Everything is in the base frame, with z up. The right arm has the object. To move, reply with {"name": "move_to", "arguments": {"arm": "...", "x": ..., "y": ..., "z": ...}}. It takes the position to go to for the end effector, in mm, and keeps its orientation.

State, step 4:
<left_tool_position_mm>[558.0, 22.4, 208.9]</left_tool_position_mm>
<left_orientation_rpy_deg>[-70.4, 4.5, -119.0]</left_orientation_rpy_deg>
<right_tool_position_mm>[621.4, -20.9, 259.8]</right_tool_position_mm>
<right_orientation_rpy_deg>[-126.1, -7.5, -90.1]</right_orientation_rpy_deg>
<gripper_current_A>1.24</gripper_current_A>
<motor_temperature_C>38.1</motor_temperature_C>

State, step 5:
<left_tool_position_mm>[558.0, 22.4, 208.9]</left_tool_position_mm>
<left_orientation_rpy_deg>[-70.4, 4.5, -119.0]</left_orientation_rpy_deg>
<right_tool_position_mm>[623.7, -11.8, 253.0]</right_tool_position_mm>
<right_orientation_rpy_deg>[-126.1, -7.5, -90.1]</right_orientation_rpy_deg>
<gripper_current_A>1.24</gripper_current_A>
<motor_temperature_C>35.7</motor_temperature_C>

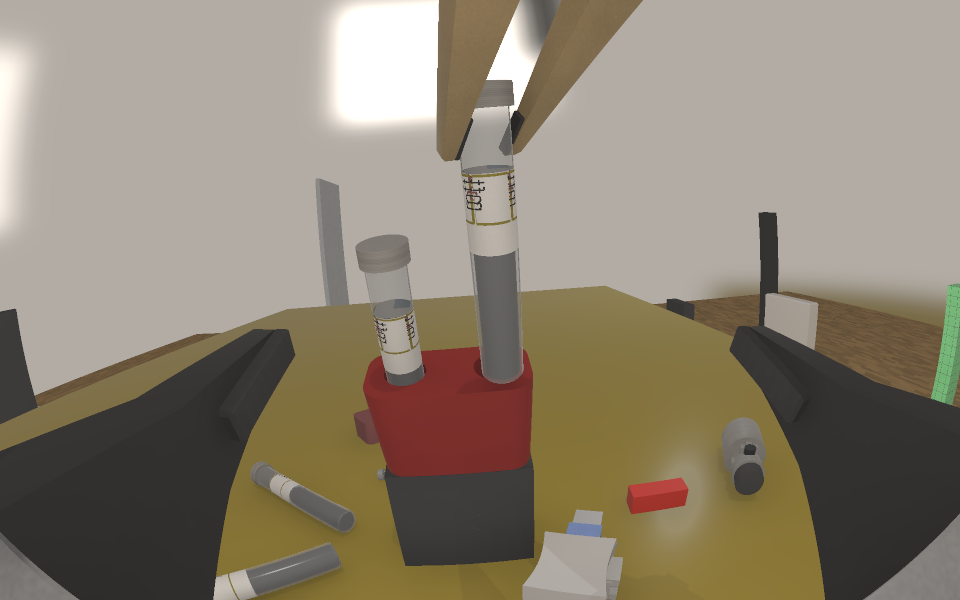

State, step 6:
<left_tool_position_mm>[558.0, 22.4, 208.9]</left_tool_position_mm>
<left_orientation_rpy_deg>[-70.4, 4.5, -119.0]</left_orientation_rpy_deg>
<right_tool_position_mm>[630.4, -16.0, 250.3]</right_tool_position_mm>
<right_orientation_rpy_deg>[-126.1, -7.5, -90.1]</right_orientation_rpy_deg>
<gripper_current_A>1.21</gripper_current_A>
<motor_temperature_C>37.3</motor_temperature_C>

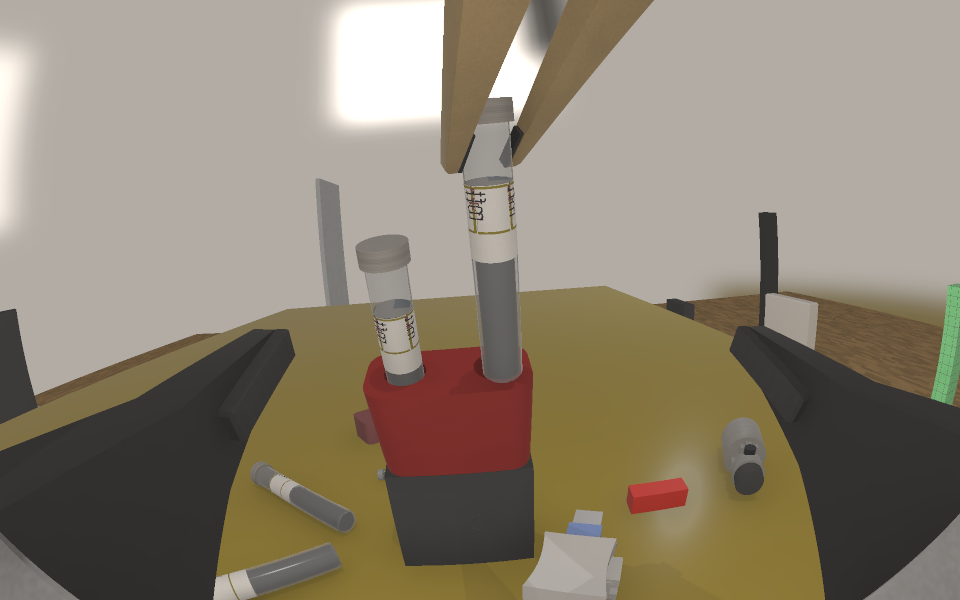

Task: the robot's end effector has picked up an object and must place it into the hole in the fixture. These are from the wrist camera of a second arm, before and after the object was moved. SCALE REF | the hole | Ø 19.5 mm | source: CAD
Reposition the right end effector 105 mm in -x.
{"name": "move_to", "arguments": {"arm": "right", "x": 525.4, "y": -16.0, "z": 250.3}}

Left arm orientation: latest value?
[-70.4, 4.5, -119.0]

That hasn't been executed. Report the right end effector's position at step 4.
[621.4, -20.9, 259.8]
